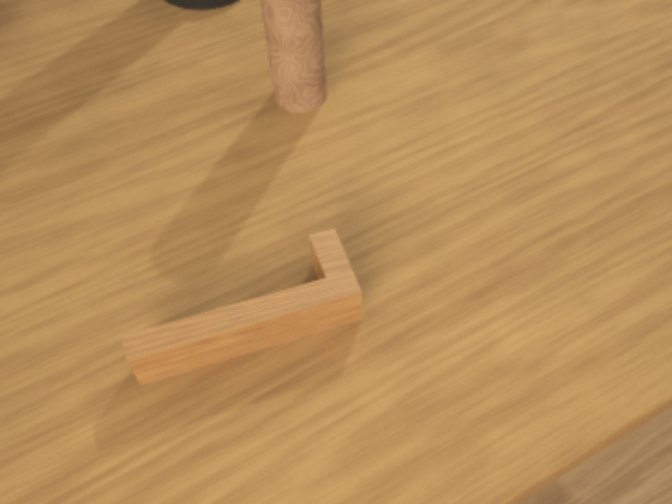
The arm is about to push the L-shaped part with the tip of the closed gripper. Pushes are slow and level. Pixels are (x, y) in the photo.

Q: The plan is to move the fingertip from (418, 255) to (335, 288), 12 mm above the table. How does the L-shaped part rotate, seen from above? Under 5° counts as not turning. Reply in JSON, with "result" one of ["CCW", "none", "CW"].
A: {"result": "none"}

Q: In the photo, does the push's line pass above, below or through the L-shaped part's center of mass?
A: Through it
